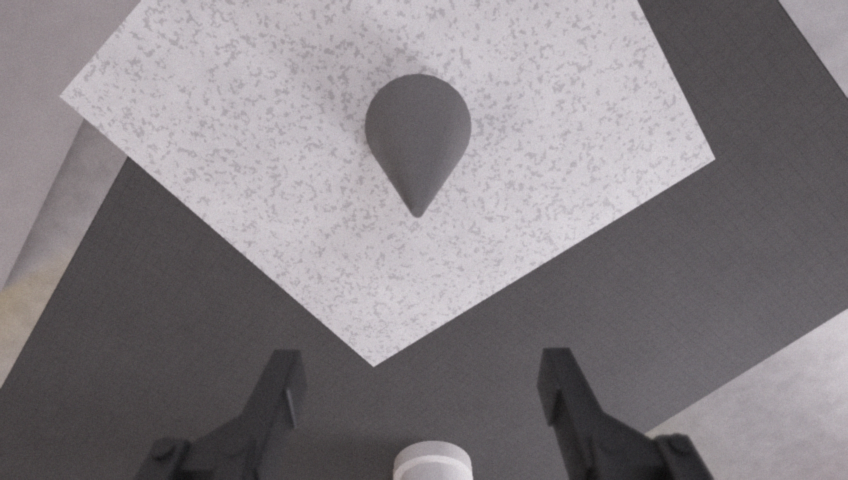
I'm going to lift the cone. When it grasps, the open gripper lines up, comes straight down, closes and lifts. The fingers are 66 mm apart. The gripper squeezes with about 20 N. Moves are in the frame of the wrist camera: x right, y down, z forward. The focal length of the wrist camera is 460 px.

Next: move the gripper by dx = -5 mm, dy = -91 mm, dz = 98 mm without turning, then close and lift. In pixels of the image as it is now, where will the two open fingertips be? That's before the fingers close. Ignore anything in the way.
(344, 129) and (478, 128)

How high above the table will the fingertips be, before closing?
110 mm

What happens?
The fingers miss it, and close on air.
